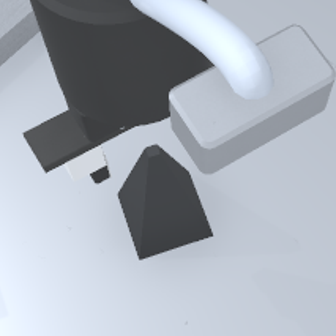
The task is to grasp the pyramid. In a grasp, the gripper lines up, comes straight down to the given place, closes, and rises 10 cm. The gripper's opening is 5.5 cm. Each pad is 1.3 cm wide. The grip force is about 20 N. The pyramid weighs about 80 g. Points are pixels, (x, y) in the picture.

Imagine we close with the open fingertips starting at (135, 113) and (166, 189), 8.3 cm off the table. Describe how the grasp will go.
It's held firmly, and lifts cleanly.
